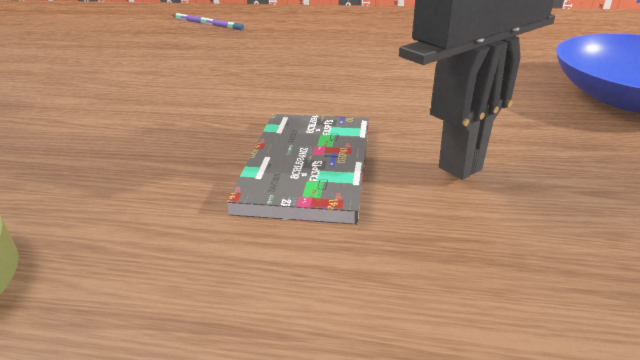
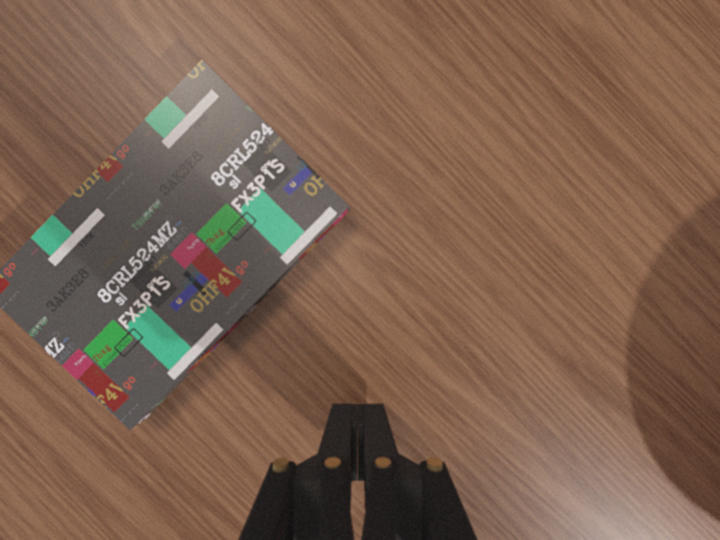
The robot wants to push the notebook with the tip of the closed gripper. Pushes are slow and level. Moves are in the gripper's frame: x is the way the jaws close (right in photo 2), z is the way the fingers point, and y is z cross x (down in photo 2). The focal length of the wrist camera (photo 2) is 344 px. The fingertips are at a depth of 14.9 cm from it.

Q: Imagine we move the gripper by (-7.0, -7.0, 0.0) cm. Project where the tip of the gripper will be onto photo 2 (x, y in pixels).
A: (193, 267)

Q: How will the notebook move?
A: It slides along with almost no turn.
